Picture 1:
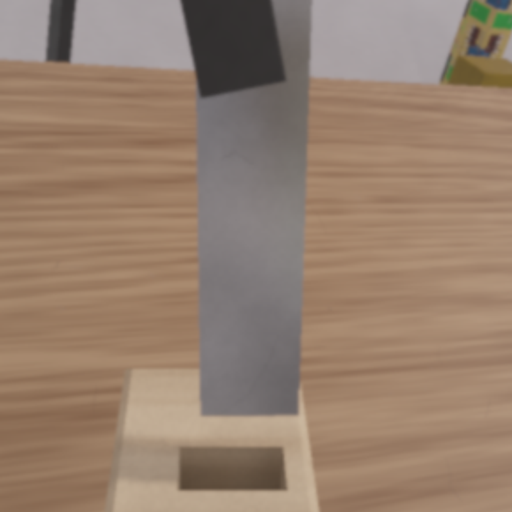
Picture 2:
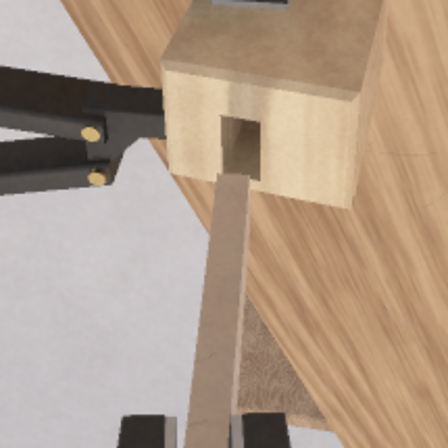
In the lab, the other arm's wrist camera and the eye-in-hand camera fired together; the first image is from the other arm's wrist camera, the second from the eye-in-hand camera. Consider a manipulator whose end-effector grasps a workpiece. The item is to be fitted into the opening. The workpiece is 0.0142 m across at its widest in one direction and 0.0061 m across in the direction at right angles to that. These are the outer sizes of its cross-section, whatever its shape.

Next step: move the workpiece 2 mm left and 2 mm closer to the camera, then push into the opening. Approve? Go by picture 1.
No. Swing the workpiece's back end 12° closer to the camera, pivoting on its tip. Then make that move, and push it straight in.
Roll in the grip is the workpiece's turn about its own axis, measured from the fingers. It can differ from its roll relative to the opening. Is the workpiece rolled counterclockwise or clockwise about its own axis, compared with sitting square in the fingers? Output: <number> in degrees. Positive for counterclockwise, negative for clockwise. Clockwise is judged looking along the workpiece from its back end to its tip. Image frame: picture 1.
2
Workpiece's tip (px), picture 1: (248, 404)
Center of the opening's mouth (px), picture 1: (231, 467)
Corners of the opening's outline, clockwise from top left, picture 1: (179, 446), (283, 446), (287, 490), (177, 490)
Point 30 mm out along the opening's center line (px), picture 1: (234, 312)
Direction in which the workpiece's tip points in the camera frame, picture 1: [0.01, 0.96, 0.29]
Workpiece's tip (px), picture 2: (234, 199)
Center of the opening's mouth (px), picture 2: (240, 148)
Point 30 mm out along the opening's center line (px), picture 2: (195, 266)
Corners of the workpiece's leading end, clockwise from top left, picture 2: (217, 172), (249, 173), (250, 225), (219, 224)
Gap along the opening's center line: 11 mm
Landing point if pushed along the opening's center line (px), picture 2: (249, 158)
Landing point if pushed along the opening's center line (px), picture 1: (246, 458)
